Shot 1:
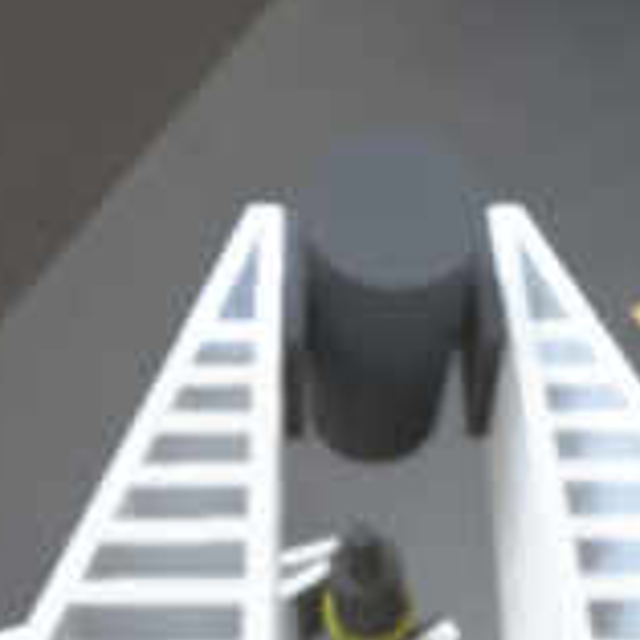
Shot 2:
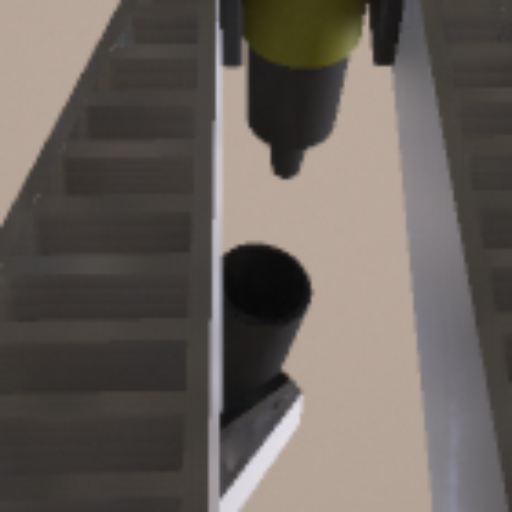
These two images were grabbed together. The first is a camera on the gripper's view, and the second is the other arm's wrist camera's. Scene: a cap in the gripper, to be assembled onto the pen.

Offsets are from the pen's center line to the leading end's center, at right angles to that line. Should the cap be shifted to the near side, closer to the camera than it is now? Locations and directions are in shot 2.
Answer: Yes

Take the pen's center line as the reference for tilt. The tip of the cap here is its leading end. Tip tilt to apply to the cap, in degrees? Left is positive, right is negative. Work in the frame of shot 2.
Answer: +9°

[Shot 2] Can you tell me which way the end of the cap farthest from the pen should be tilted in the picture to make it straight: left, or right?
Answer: Right

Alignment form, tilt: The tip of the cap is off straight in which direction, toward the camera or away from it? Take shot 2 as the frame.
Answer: The tip is off straight by 3° away from the camera.

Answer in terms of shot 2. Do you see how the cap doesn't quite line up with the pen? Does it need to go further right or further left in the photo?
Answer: It needs to go further right.

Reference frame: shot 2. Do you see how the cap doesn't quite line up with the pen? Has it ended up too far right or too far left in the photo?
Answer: It's ended up too far left.

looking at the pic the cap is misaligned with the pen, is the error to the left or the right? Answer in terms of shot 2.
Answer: to the left
